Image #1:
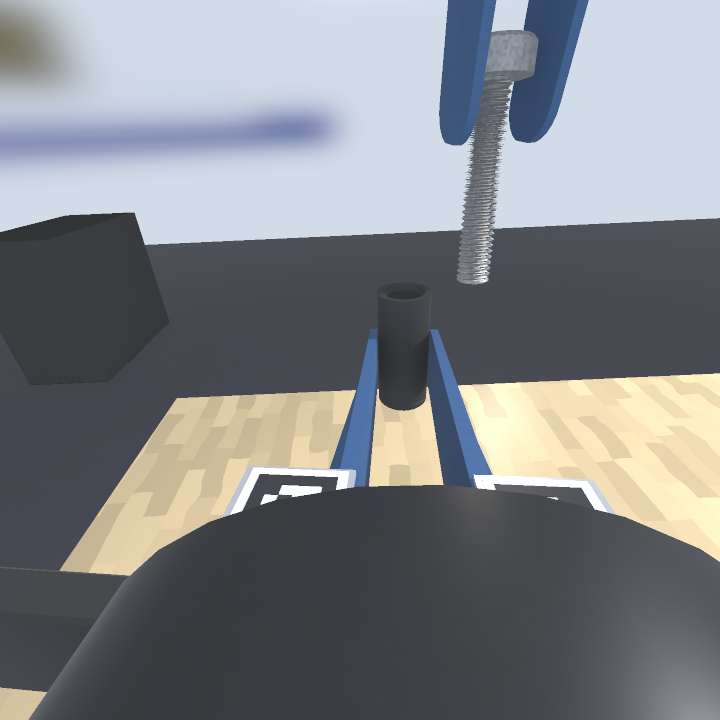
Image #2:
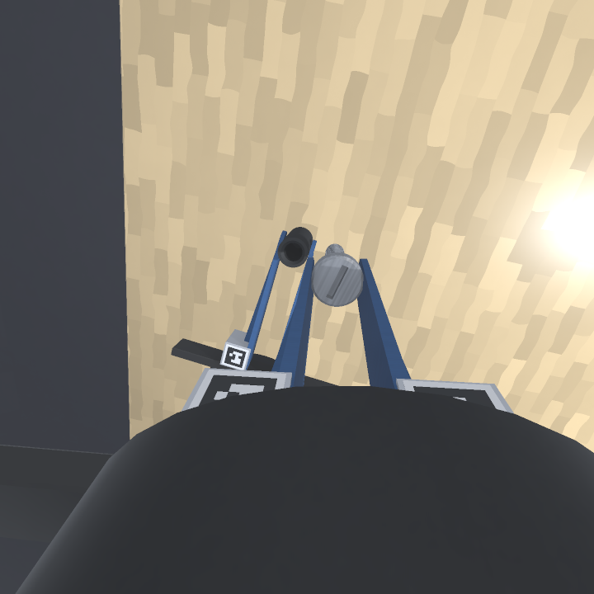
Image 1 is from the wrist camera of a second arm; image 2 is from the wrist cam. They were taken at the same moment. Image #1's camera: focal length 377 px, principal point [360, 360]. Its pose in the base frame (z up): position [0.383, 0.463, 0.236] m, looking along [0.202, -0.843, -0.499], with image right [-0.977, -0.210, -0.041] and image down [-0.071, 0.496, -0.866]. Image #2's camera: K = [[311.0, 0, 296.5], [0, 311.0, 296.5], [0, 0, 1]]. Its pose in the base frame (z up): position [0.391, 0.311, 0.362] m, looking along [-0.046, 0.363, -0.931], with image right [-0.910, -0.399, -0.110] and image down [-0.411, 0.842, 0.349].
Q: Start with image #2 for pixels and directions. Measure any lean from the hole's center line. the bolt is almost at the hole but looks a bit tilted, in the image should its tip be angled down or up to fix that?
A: its tip should be angled up.
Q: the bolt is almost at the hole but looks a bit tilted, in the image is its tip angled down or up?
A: its tip is angled down.
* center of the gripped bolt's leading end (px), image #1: [472, 280]
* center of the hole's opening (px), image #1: [404, 291]
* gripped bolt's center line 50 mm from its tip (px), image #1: [492, 86]
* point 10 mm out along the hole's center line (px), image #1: [404, 258]
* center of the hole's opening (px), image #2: [292, 252]
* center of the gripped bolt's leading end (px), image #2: [334, 252]
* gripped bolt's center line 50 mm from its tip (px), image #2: [336, 276]
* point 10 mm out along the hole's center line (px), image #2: [290, 257]
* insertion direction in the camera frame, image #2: [0.11, -0.35, 0.93]
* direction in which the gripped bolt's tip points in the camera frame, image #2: [0.10, -0.31, 0.94]
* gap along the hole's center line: 1 mm
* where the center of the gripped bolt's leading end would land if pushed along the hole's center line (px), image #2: [334, 252]
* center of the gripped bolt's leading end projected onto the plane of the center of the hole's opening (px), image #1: [471, 282]
